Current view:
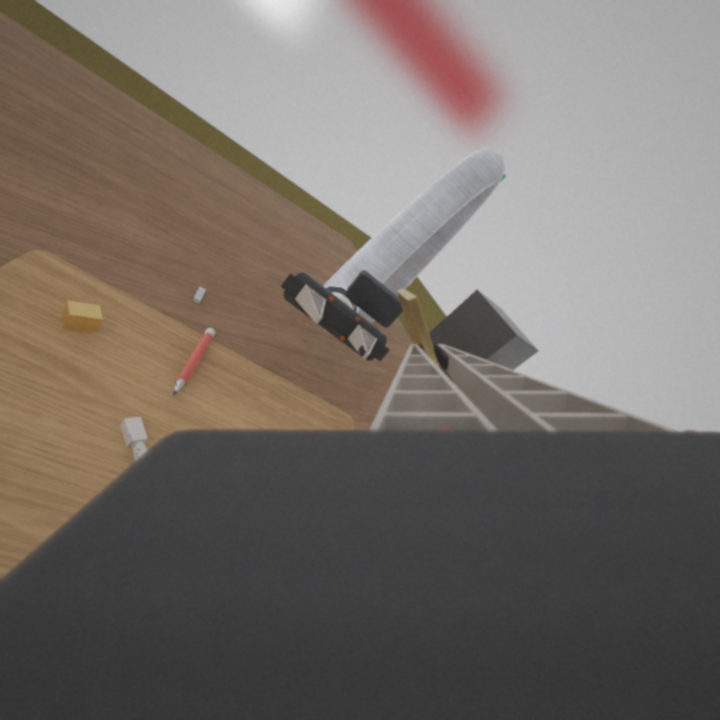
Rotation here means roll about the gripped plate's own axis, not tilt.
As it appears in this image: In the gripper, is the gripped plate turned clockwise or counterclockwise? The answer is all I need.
Counterclockwise
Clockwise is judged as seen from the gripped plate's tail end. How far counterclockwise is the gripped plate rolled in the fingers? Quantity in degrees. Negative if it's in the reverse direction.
20.0
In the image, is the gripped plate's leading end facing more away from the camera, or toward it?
Away
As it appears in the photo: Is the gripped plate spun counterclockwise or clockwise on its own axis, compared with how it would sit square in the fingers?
Counterclockwise
